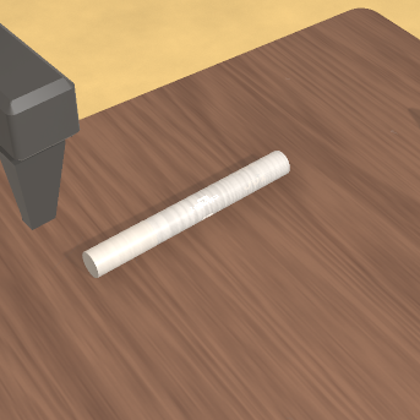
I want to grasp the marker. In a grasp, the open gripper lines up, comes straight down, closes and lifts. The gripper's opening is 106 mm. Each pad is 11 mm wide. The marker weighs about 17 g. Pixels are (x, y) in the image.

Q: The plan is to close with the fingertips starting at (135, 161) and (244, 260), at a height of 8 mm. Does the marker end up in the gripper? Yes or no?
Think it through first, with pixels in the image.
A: Way in: clear.
The fingers overlap it by 8 mm from their tips.
Width at the pads: 15 mm
Once gripped, the pads press on it about 5° from head-on.
Weight: about 17 g
Center of mass: (190, 210), 0 mm horizontally from the middle of where it's gripped
The pads can hold that.
Answer: Yes
